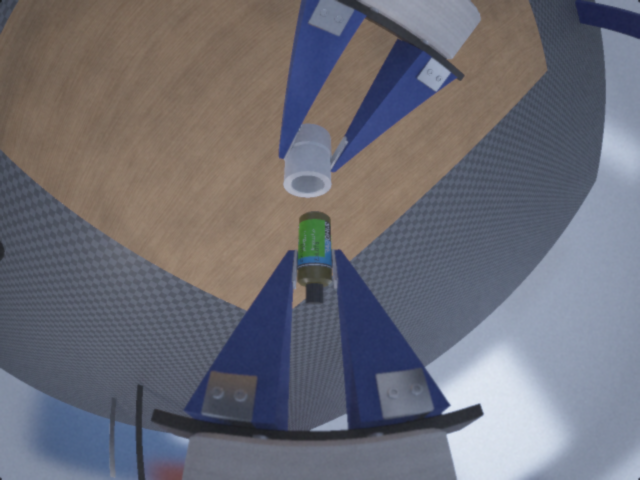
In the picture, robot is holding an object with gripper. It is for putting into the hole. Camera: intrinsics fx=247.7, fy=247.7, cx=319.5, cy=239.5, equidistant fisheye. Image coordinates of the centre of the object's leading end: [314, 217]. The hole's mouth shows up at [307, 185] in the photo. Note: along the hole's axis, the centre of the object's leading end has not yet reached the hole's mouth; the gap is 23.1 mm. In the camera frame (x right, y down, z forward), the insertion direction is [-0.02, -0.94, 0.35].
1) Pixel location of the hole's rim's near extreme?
[307, 175]
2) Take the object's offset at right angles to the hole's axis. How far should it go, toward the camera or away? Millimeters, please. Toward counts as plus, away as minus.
+5 mm
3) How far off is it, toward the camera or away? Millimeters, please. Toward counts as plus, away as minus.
-5 mm
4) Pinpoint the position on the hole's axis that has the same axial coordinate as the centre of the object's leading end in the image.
[307, 213]
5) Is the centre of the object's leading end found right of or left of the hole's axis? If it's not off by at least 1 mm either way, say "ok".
Right
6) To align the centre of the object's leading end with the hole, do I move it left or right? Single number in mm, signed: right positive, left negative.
-5
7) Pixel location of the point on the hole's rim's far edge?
[307, 193]
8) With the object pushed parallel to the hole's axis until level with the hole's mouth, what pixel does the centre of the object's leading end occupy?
[314, 189]
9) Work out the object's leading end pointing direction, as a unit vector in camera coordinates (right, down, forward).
[0.00, -0.93, 0.37]
